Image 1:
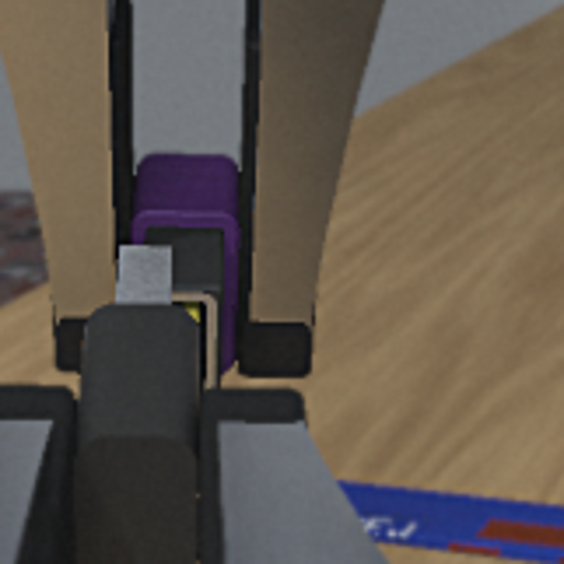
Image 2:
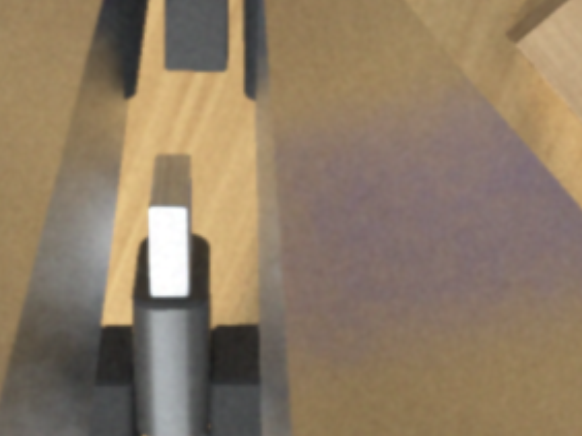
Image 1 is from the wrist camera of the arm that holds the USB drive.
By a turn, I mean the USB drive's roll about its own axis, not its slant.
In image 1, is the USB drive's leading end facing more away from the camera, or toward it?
Away
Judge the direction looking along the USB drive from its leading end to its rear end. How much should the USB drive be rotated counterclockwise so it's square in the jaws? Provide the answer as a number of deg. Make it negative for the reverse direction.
0
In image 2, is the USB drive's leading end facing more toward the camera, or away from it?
Toward
